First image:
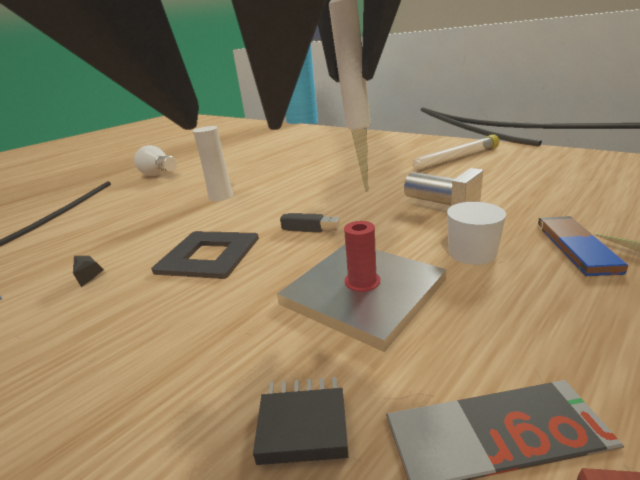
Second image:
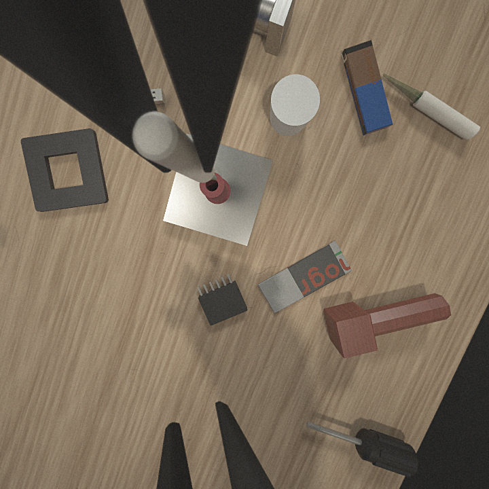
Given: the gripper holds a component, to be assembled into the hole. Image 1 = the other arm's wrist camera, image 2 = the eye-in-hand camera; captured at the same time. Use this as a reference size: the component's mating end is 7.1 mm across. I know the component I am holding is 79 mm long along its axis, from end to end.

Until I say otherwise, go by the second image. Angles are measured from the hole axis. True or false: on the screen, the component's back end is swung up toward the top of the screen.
False
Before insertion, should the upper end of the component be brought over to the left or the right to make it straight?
right
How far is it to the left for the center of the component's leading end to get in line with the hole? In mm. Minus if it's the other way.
4.6
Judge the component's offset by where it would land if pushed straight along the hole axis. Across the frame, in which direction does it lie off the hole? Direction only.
right
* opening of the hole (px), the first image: x=359, y=227
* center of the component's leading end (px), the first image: x=366, y=191
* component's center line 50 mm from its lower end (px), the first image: x=352, y=79
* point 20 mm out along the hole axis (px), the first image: x=357, y=189
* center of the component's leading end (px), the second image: x=215, y=179
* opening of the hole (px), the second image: x=211, y=184
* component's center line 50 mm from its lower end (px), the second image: x=189, y=160
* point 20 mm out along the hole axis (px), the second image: x=207, y=179
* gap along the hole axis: 19.0 mm
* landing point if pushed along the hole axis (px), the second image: x=219, y=184
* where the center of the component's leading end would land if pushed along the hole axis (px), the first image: x=368, y=227
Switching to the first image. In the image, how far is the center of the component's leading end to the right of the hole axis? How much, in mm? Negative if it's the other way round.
4.5
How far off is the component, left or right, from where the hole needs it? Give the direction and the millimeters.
4.5 mm right
